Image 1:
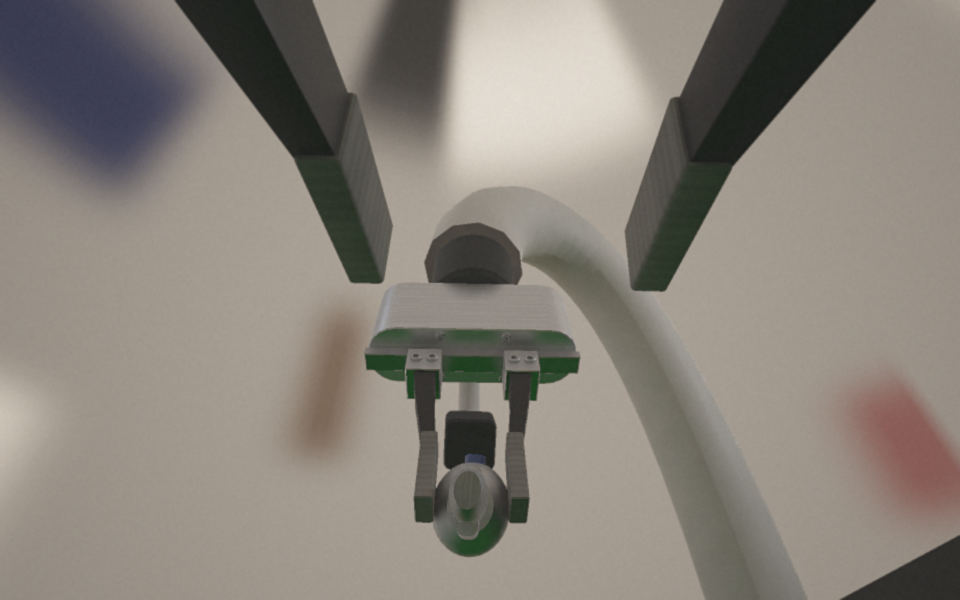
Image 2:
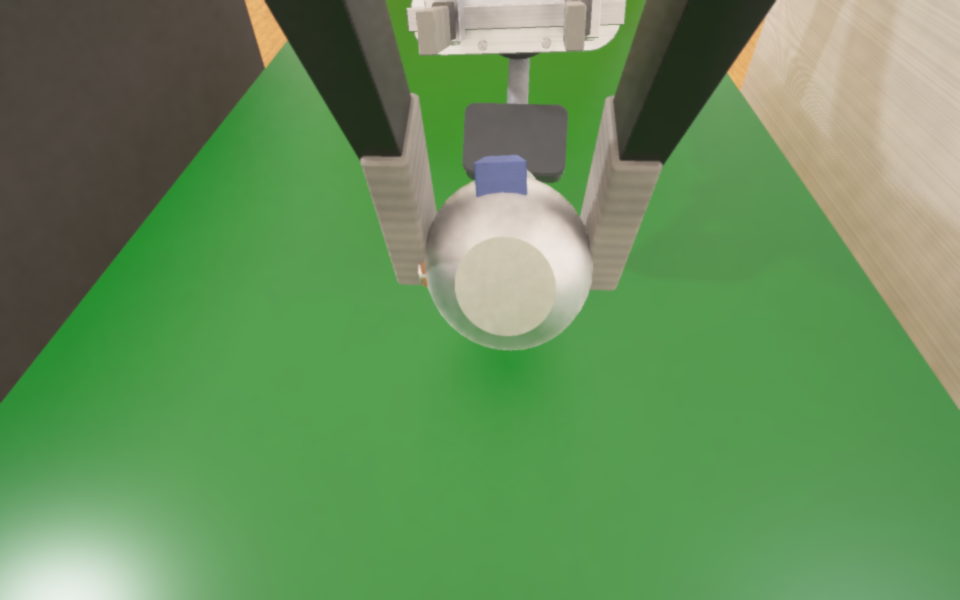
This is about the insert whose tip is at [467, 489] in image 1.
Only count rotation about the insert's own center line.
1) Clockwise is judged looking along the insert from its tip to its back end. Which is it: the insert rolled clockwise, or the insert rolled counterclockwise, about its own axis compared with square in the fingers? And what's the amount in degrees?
Clockwise, 4°
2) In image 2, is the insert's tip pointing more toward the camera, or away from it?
Away
